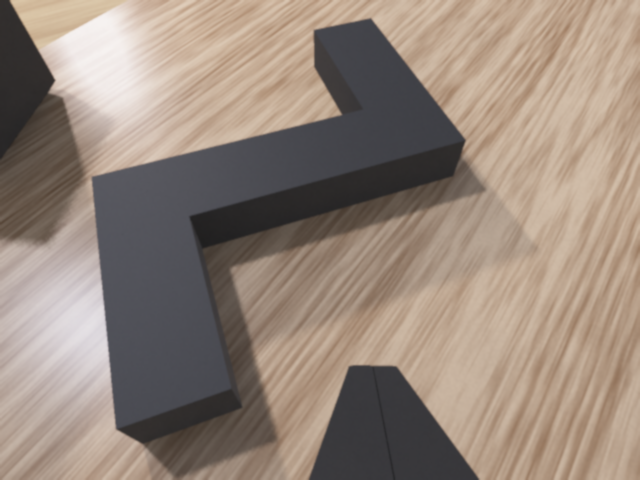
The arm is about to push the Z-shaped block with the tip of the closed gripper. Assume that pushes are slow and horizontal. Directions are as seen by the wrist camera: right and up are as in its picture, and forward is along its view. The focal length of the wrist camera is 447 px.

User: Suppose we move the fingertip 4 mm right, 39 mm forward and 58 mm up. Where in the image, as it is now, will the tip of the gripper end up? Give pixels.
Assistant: (369, 141)

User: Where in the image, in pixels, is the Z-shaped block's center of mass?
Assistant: (286, 176)

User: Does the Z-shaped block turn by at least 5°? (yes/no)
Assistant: yes
